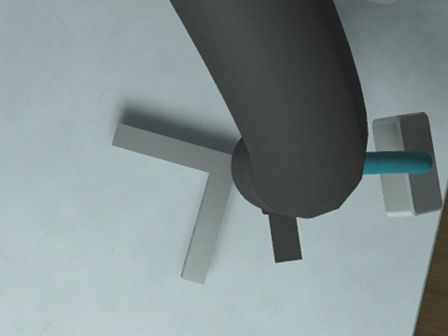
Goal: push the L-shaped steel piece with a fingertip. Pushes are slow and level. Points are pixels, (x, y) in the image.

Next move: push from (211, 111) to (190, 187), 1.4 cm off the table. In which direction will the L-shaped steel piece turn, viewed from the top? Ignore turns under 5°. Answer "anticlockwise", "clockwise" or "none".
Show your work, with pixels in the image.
In the image, it goes mostly down.
The center of mass is at (189, 186).
The push's line passes through the center of mass.
Pushing down, through the center of mass, slides it with almost no turn.
Answer: none
